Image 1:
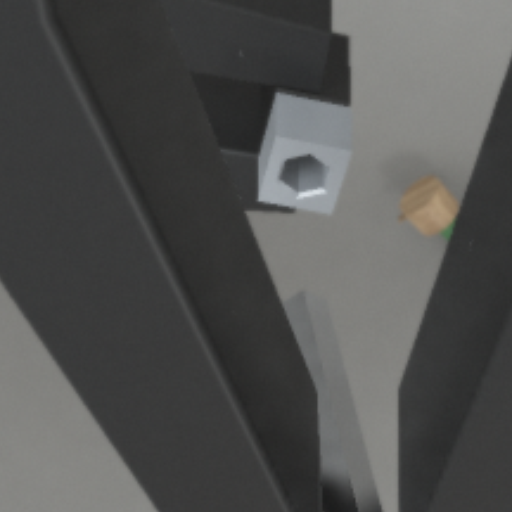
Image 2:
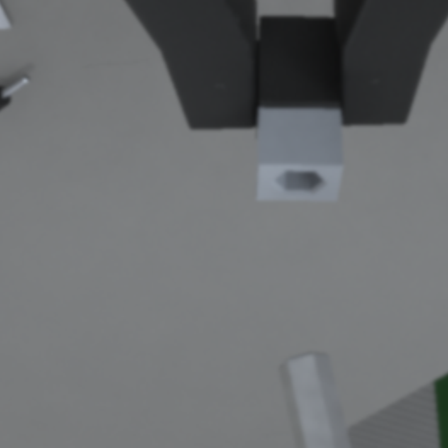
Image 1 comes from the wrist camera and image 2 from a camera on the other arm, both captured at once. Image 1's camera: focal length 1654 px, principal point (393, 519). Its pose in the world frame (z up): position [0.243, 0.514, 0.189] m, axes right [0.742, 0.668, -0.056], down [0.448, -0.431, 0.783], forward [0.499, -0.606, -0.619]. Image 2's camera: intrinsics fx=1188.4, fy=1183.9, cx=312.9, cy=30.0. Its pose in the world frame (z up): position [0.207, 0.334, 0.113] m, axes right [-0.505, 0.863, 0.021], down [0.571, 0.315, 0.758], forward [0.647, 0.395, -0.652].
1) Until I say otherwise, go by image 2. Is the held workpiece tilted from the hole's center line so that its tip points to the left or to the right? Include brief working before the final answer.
Tip at (303, 359)
10 mm back along its center line: (322, 444)
If it were straight, that would be at (304, 444)
The difference has a component of 17.7 px to the right
At about 8.79 px/mm, that's 17.7 / 8.79 = 2.0 mm
Its back end leans asin(2.0 / 10) = 12° that way, so its tip points to the left
So: left

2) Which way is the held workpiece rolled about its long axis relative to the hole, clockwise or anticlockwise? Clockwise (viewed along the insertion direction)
anticlockwise

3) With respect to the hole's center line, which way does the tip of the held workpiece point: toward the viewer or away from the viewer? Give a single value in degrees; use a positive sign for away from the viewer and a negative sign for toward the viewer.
-6
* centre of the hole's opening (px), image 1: (304, 176)
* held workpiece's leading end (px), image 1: (303, 310)
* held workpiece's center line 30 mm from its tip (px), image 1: (343, 474)
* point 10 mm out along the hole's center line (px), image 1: (304, 230)
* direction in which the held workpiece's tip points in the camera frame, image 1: [-0.18, -0.66, 0.73]
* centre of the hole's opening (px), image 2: (299, 183)
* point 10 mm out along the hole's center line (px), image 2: (300, 254)
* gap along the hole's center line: 23.5 mm
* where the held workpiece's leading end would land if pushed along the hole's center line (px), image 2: (299, 182)
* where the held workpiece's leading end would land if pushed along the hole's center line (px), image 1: (303, 176)
